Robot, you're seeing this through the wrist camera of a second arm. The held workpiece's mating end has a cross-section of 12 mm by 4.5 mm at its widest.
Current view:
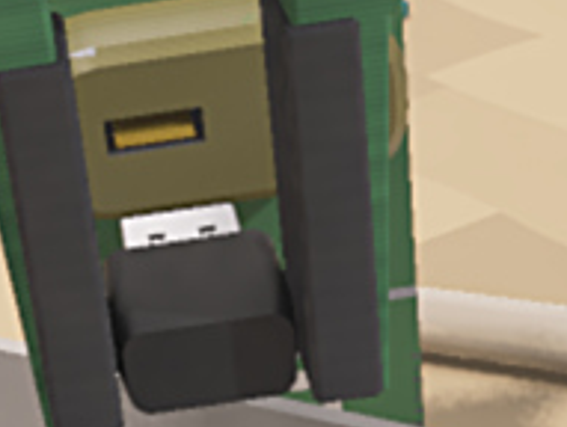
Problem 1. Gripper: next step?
It's lined up and straight, so push it straight in.

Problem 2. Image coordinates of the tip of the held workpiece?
(178, 230)

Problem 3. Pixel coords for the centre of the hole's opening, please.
(154, 131)

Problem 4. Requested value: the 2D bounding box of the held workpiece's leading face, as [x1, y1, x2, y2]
[120, 202, 236, 257]

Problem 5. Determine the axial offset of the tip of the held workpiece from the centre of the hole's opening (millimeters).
29.8

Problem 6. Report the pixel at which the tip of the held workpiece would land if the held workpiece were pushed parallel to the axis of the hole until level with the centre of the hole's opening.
(155, 131)

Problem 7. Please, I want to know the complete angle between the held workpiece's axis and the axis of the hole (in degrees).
0
